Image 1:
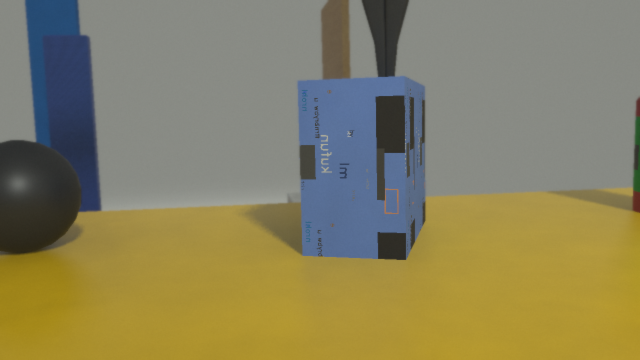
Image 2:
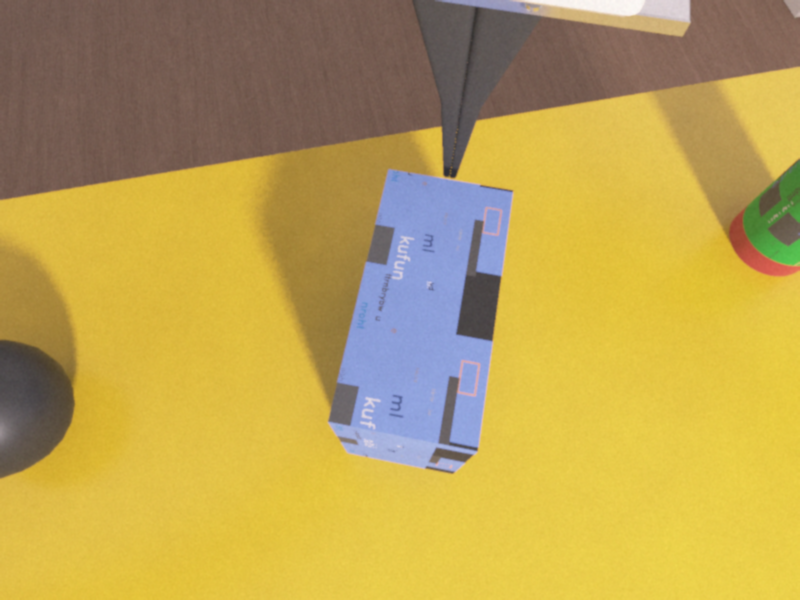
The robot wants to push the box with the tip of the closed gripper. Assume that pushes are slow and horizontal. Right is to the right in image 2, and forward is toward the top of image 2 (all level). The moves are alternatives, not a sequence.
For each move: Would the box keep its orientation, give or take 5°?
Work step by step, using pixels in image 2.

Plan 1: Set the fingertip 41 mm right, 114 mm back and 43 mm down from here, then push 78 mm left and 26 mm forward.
Center of mass: (423, 333)
Path: (535, 425) to (374, 372)
Looking along the push, its line passes 23 mm left of the center of mass.
Pushing on the left turns it clockwise.
Answer: No.

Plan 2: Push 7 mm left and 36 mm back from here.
Center of mass: (423, 333)
Path: (450, 173) to (438, 237)
Looking along the push, its line passes 1 mm right of the center of mass.
That leaves almost no lever to turn it.
Answer: Yes.
